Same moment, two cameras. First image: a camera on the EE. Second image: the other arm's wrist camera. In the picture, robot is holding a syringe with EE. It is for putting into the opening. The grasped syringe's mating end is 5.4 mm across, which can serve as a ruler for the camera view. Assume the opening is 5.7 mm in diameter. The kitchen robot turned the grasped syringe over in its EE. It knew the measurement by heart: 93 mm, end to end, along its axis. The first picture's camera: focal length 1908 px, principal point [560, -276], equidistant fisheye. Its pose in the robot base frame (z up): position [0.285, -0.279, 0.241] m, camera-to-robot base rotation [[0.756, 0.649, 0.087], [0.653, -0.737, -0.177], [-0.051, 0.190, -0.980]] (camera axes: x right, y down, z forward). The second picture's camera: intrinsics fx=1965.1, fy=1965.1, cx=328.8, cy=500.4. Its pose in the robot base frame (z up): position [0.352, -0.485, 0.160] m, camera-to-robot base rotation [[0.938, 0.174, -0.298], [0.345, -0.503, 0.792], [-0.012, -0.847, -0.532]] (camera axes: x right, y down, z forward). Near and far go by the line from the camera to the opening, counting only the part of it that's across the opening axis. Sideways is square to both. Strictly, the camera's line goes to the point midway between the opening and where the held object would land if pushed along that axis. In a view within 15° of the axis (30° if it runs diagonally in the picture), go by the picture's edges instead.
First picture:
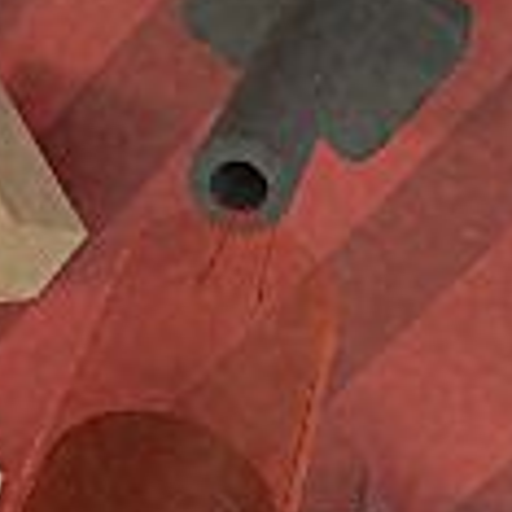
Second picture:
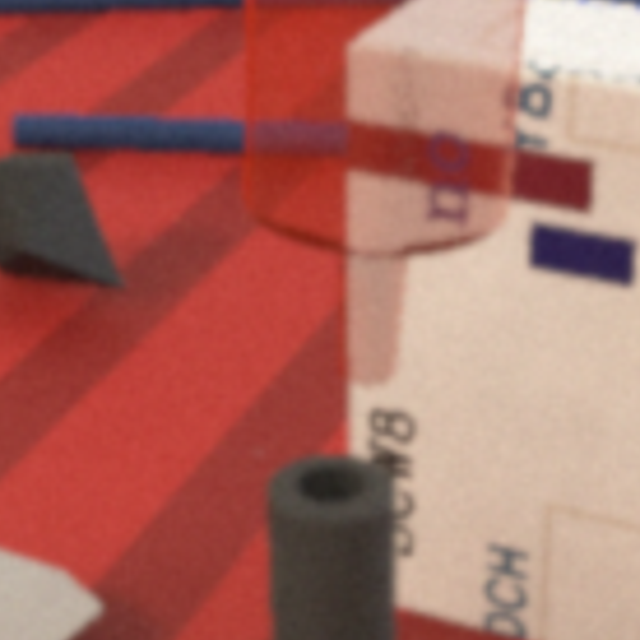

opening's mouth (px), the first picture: [238, 187]
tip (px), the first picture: [251, 229]
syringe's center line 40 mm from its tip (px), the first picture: [165, 483]
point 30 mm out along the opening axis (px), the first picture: [163, 340]
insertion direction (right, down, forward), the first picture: [0.05, -0.19, 0.98]
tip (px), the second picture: [367, 372]
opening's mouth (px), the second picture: [331, 484]
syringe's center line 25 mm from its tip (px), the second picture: [383, 58]
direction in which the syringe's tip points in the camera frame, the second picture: [-0.03, 0.84, 0.54]
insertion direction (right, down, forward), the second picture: [0.01, 0.85, 0.53]
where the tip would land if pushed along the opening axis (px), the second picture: [367, 475]
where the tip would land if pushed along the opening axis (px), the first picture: [271, 187]
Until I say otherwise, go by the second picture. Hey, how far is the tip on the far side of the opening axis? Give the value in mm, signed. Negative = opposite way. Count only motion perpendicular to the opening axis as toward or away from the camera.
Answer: +1.3
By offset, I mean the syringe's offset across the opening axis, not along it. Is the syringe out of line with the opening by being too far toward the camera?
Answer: No
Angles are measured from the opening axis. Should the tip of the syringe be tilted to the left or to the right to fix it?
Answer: The tip should be tilted to the right.
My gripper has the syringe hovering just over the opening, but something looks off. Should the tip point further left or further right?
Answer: Further right.
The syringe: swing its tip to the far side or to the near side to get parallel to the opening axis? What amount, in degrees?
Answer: near side, 1°
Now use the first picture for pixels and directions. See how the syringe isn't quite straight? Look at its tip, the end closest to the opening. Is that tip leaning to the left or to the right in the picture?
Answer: Left
